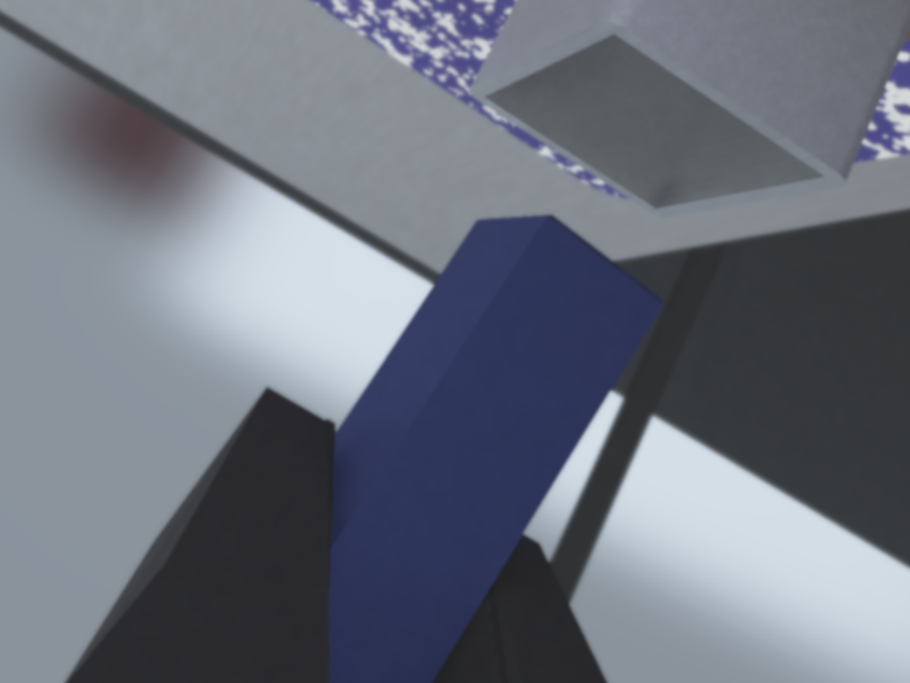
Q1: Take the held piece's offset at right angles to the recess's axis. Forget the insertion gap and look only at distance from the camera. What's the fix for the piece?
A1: Move it toward the camera.

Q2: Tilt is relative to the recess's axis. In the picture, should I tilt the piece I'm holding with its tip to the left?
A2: Yes

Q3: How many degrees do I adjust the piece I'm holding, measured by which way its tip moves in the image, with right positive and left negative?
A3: -7°

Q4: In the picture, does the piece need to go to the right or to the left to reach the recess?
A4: It needs to go to the right.

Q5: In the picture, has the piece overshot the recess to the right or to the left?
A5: It has overshot to the left.

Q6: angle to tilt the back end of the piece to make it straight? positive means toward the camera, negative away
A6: +3°

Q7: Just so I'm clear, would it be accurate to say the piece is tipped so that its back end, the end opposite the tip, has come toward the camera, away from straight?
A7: No

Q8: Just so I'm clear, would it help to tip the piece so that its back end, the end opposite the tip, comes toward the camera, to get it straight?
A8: Yes
